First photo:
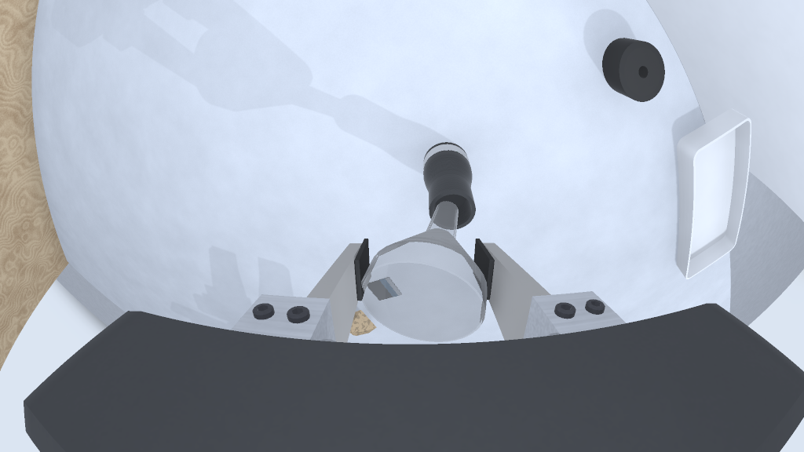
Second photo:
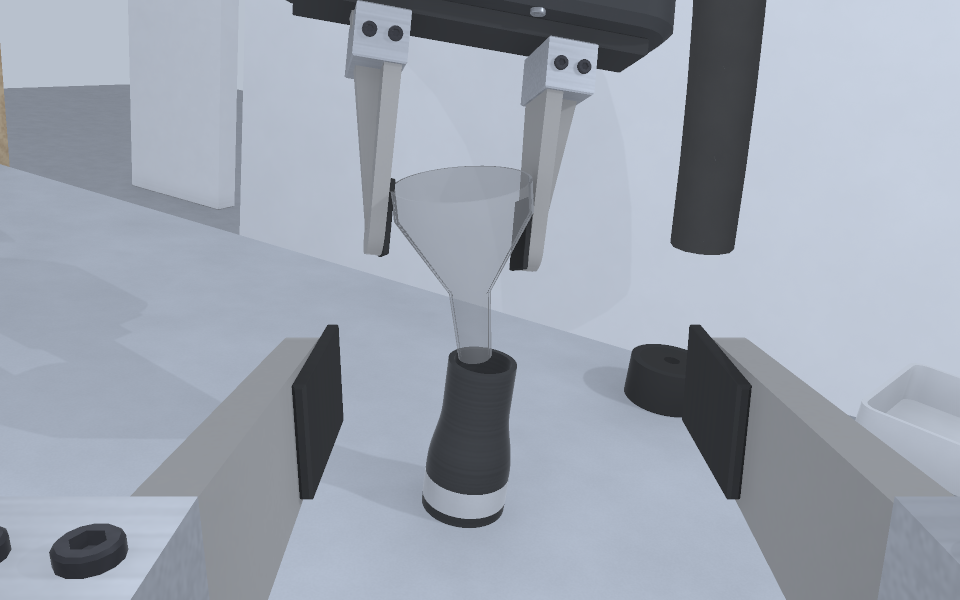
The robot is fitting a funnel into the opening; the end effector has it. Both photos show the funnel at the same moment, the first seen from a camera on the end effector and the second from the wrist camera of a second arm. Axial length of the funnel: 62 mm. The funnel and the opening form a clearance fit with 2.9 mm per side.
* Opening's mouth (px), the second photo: [482, 361]
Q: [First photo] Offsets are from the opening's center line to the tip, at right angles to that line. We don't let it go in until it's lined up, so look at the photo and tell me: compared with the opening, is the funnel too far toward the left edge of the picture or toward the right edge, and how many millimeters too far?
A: Toward the left edge, 2.6 mm
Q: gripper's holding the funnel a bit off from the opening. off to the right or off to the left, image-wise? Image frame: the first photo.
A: to the left
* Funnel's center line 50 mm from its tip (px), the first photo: [427, 283]
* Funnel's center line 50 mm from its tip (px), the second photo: [464, 219]
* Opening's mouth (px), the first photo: [452, 211]
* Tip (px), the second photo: [474, 356]
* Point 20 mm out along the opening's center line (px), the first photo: [455, 235]
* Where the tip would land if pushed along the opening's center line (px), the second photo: [474, 359]
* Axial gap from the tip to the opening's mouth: 1.2 mm
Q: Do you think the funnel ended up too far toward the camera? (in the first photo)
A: Yes
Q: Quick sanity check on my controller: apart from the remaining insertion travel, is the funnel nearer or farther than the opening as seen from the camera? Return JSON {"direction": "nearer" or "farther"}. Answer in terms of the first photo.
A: {"direction": "nearer"}
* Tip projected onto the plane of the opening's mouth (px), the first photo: [447, 209]
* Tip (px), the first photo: [447, 210]
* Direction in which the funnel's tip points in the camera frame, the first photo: [0.25, -0.60, 0.76]
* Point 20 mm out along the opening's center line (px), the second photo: [490, 308]
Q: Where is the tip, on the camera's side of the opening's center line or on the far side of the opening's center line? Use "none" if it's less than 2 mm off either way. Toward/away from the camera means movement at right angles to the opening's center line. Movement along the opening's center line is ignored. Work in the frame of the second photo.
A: none
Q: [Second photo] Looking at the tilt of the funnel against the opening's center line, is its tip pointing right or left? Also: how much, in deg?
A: Right, 11.0°
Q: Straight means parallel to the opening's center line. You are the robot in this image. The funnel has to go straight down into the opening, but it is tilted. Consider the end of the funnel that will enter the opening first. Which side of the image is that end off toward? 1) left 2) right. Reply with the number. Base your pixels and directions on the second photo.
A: 2
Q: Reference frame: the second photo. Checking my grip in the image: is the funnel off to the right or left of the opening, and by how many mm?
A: Left, 3.0 mm
